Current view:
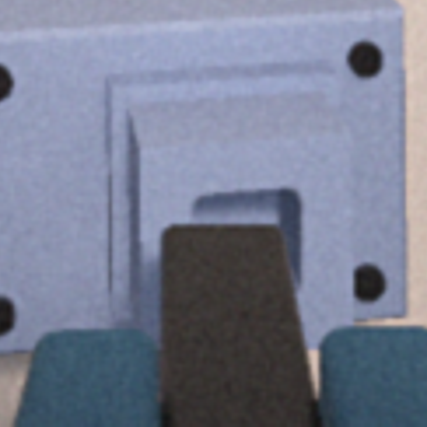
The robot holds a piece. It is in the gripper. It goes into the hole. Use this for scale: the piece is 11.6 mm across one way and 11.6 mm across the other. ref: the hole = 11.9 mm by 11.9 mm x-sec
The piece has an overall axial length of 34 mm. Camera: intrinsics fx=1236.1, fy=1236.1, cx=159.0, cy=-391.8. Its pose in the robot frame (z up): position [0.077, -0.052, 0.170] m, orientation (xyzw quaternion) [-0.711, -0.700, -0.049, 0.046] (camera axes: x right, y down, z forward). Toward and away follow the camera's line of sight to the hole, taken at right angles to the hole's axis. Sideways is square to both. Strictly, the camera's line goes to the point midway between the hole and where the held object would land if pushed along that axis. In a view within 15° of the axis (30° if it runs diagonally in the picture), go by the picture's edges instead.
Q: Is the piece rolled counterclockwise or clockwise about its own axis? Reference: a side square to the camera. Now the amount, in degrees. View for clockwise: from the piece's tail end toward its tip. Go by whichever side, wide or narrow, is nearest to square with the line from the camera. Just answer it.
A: 4.9° clockwise

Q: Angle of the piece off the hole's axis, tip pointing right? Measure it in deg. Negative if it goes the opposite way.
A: 7.0

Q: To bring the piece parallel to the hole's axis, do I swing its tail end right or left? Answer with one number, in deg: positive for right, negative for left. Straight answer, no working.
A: 7.0

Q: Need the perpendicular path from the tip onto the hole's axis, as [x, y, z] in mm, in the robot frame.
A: [6.1, 6.0, 0.0]

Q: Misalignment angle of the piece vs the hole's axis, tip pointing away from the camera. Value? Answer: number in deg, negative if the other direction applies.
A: 3.0

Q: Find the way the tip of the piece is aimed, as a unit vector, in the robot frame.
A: [0.01, 0.13, -0.99]

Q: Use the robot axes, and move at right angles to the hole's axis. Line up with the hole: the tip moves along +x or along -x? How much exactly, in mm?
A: 6.1 mm +x

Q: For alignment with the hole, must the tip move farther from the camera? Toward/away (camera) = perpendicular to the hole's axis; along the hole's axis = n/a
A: yes

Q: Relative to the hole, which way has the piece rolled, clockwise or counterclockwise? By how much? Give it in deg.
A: 0.1° clockwise

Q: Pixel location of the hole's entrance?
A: (248, 248)

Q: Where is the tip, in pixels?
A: (222, 286)

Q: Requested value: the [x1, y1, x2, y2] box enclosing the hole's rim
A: [193, 189, 302, 308]

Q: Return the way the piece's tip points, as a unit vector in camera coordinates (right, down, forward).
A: [0.00, 0.01, 1.00]

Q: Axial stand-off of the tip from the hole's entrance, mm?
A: 17.7 mm

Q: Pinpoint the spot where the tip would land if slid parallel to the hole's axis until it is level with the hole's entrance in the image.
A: (192, 196)

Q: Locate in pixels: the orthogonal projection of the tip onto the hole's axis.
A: (286, 346)

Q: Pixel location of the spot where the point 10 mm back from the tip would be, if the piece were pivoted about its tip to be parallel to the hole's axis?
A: (244, 350)
